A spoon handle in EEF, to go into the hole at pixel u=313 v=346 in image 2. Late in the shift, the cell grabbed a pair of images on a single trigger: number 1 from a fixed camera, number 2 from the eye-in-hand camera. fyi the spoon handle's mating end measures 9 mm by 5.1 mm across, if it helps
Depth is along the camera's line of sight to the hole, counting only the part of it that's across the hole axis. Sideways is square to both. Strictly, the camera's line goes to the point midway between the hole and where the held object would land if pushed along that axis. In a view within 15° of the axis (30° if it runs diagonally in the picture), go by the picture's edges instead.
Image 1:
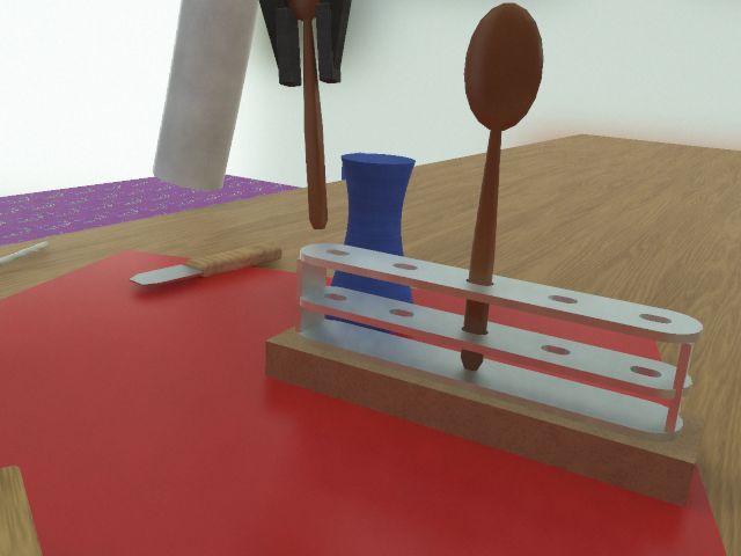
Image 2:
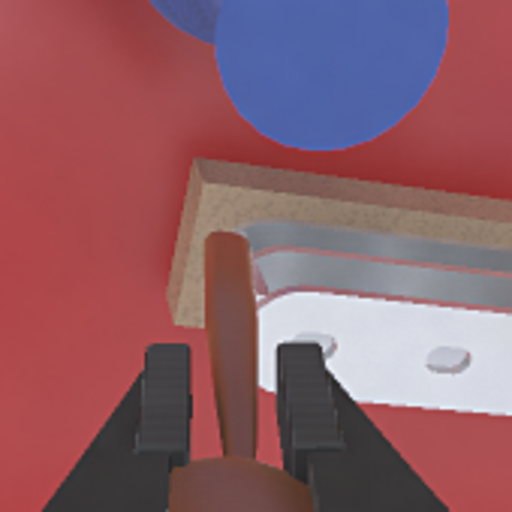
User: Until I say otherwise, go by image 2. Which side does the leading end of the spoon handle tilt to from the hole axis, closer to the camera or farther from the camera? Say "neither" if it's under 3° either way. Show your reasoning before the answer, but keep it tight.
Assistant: Leading end at (226, 239)
50 mm back along its center line: (232, 338)
If it were straight, that would be at (278, 370)
The difference has a component of 44.9 px closer to the camera
At about 5.34 px/mm, that's 44.9 / 5.34 = 8.4 mm
Its tail end leans asin(8.4 / 50) = 10° that way, so its leading end points farther from the camera
So: farther

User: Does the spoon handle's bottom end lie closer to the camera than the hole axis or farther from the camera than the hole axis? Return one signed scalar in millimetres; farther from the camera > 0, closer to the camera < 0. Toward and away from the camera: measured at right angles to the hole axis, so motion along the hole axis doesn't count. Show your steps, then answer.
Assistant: Image 2: leading end at (226, 239), hole at (313, 346)
Image 1: leading end at (319, 228), hole at (337, 252)
Let g be the gap along the axis, d the offset away from image 2's camera, and s the offset to the right in image 2
s ≈ -7.5 mm
In image 2 it looks -26.1 mm out along the axis: 0.55 g + 0.84 d + 0.02 s = -26.1
In image 1 it looks 10.2 mm out along the axis: 0.96 g - 0.26 d + 0.01 s = 10.2
Solving: g = 2.0 mm, d = -32.2 mm
So: -32.2
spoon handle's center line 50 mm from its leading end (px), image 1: (312, 115)
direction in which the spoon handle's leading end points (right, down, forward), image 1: [0.04, 0.99, 0.13]
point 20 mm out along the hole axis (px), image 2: (336, 397)
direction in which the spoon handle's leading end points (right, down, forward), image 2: [-0.01, -0.43, 0.90]
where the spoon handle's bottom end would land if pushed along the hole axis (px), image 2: (225, 235)
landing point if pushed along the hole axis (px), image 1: (318, 233)
